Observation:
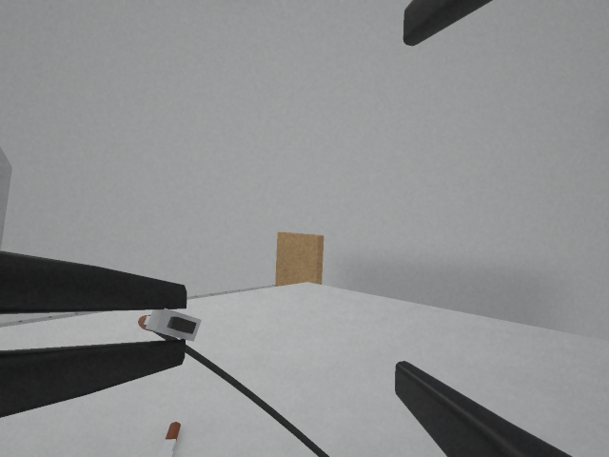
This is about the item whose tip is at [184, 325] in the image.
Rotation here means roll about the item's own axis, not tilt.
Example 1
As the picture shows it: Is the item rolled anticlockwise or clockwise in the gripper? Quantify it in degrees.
19° clockwise

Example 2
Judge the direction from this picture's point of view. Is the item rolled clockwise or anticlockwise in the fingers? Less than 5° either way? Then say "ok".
clockwise

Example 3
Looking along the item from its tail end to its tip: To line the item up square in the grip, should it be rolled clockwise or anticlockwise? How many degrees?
19° clockwise

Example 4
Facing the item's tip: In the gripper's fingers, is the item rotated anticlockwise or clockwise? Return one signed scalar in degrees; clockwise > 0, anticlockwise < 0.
19
